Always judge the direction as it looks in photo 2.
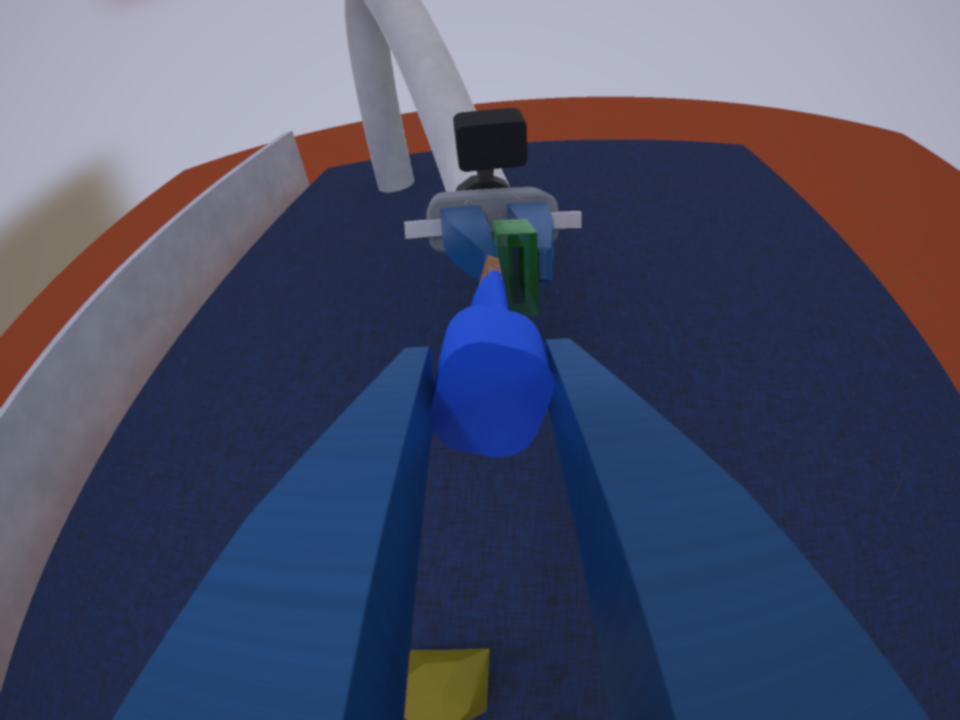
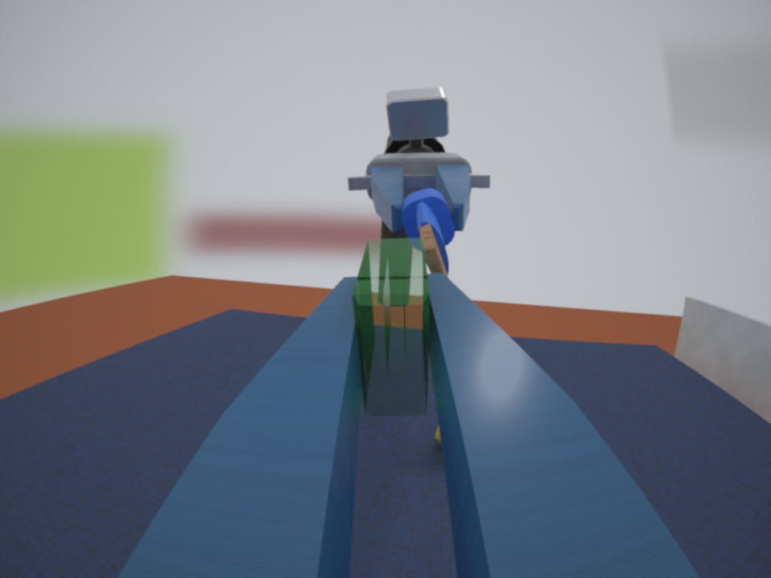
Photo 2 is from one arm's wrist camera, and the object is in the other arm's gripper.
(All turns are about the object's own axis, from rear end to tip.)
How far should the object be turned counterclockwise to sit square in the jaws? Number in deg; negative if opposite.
-19

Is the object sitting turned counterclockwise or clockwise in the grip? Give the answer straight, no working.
Counterclockwise
